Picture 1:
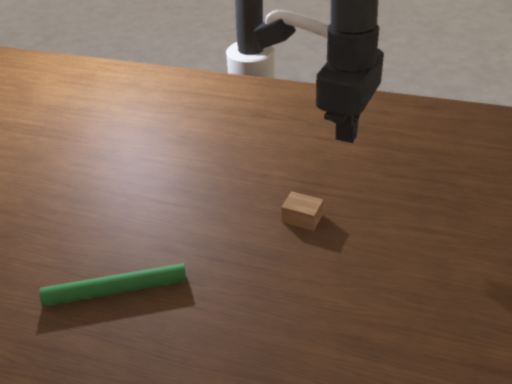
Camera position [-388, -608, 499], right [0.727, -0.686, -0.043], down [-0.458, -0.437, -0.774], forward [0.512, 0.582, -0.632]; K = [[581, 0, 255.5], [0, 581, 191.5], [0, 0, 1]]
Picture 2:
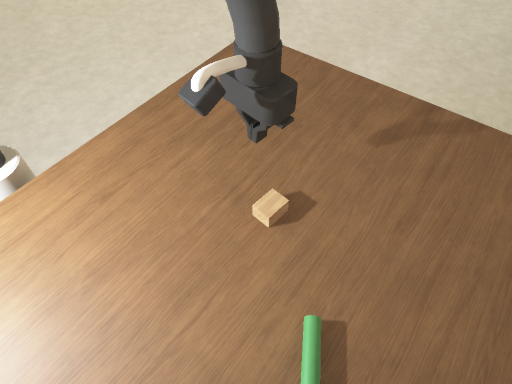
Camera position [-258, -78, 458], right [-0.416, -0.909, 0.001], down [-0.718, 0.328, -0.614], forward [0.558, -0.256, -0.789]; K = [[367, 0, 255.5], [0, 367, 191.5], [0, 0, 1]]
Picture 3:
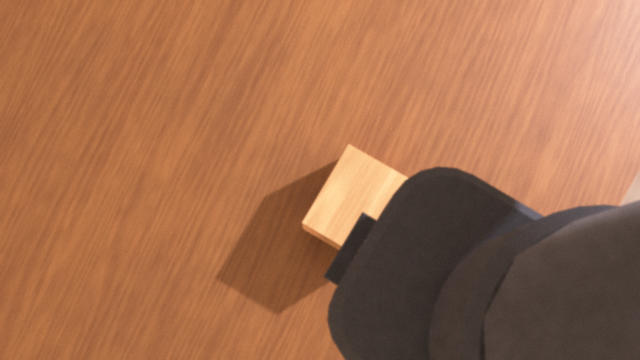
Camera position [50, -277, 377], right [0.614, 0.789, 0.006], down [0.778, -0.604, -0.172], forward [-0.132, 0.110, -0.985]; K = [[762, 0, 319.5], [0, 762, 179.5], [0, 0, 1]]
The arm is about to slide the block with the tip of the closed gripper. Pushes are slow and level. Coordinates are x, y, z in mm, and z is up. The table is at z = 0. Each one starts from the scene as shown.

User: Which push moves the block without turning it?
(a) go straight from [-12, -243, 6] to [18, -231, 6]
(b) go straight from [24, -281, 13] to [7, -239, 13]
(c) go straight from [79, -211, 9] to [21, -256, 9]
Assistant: (a)

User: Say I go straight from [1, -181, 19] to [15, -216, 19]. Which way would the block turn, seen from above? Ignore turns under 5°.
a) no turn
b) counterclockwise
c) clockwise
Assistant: a

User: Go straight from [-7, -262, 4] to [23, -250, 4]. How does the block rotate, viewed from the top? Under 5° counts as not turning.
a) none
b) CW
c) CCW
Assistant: c

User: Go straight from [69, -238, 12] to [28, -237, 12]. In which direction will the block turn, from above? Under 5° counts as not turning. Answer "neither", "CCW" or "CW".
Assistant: CW

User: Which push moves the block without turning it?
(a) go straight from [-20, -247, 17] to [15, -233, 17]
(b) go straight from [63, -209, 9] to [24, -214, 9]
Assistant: (a)

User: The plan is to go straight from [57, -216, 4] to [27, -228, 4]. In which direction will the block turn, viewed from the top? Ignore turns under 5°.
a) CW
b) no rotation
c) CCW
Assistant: b
